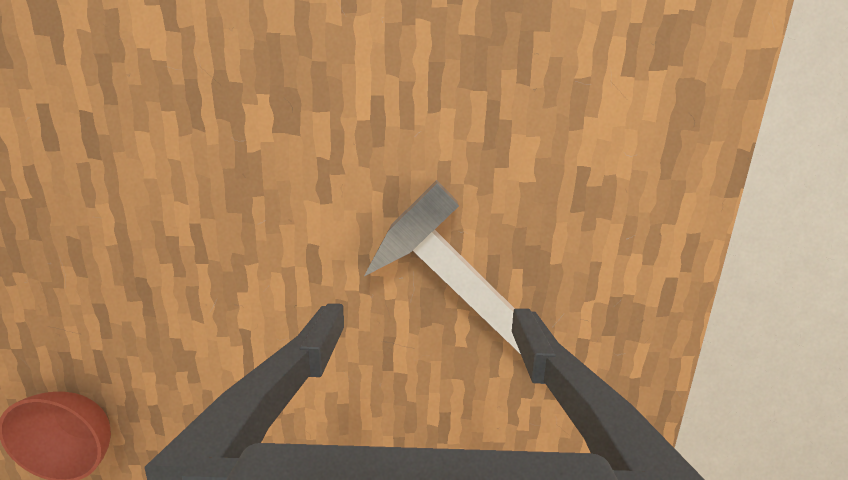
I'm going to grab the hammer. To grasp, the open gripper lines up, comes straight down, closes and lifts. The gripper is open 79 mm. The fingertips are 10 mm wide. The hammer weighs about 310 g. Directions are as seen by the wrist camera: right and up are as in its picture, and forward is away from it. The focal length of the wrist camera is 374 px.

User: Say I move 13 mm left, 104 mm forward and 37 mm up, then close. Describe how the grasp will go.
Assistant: It's held firmly, and lifts cleanly.
